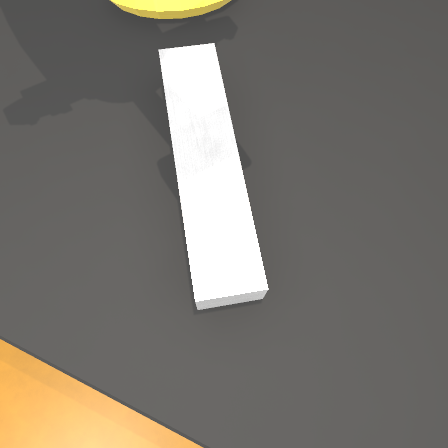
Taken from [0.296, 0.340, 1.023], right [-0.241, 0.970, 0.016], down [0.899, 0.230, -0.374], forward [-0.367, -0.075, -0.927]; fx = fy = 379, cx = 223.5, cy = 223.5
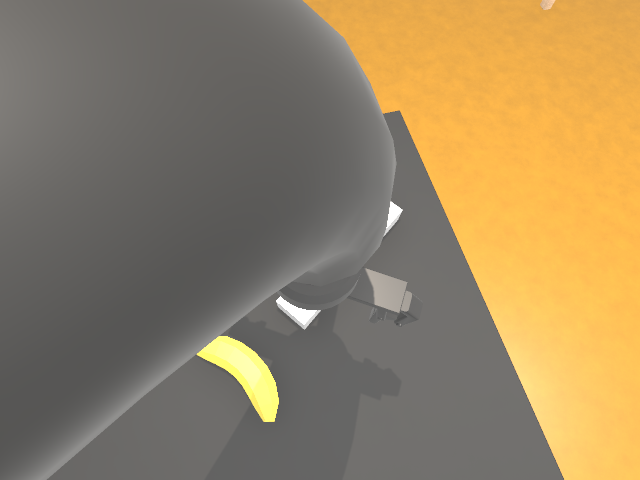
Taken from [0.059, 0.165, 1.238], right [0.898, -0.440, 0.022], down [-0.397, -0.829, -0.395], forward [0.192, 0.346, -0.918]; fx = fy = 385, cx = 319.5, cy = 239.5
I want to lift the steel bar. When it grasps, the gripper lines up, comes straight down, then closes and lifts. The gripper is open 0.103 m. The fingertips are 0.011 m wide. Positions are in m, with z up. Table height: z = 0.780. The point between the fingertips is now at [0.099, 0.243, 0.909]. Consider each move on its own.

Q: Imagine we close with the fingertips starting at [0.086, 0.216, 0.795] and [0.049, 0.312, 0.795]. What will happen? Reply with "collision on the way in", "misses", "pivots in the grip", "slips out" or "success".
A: misses

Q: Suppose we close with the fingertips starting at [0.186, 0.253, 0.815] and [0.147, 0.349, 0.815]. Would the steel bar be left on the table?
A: Yes.

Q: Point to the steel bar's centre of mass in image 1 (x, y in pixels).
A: [206, 164]
